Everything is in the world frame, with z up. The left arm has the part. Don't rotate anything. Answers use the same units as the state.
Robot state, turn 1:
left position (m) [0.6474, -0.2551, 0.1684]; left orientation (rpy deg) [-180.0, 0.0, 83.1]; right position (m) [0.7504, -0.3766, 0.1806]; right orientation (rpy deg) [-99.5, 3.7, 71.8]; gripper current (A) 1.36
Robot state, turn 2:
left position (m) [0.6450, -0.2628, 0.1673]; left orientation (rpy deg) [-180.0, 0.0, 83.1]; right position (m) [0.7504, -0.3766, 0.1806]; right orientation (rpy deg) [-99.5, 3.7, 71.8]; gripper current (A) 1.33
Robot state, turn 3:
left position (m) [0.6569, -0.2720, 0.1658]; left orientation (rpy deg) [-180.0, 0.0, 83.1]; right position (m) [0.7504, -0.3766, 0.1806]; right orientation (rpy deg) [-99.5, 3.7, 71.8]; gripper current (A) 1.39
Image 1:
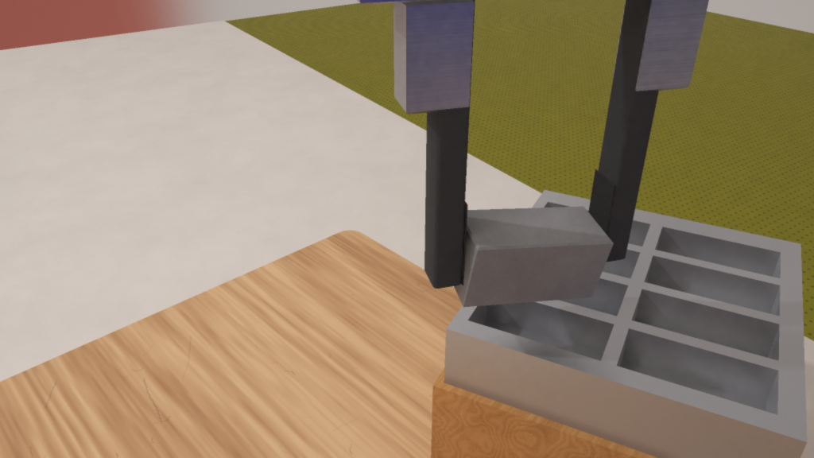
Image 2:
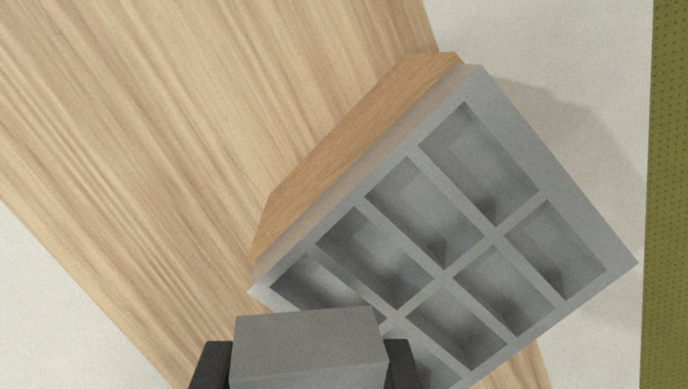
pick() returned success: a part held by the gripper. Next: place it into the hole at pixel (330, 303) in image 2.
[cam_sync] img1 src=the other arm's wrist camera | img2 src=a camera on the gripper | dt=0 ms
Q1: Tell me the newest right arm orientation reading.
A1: [-99.5, 3.7, 71.8]
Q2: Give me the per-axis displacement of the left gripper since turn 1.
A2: [0.0095, -0.0169, -0.0026]
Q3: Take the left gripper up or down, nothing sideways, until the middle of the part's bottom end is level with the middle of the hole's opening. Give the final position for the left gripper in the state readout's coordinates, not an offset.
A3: [0.6569, -0.2720, 0.1443]
